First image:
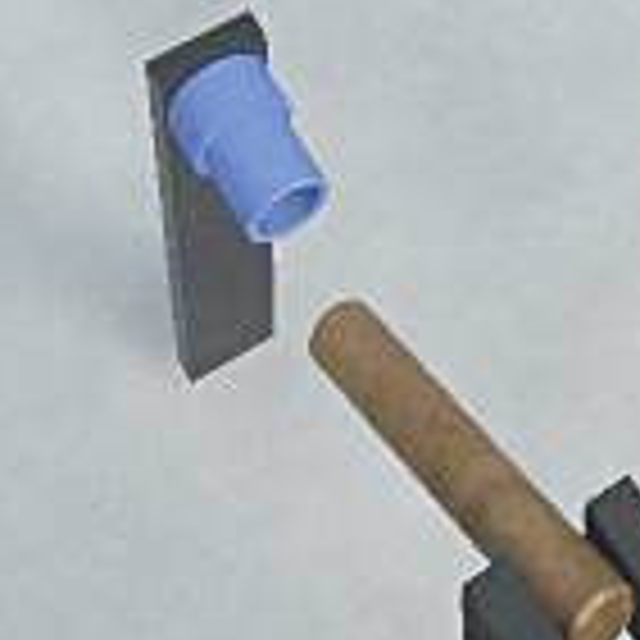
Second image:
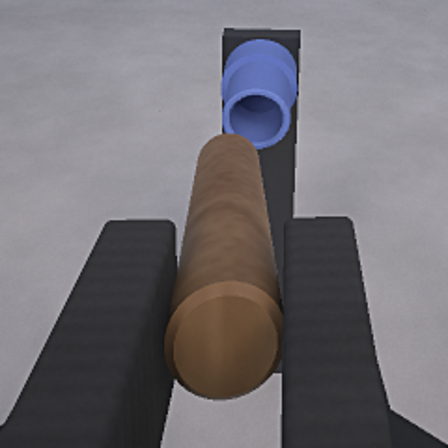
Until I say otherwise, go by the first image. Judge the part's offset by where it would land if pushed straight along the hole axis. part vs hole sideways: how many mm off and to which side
3.8 mm, left
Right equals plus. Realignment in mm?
3.8 mm
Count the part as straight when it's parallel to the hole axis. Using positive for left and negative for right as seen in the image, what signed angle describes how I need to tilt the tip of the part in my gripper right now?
-8.7°
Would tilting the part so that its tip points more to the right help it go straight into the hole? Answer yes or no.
yes
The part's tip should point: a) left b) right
b
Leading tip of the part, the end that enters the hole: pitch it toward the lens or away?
Toward the lens
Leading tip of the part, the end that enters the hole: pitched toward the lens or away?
Away
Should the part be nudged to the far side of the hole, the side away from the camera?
Yes
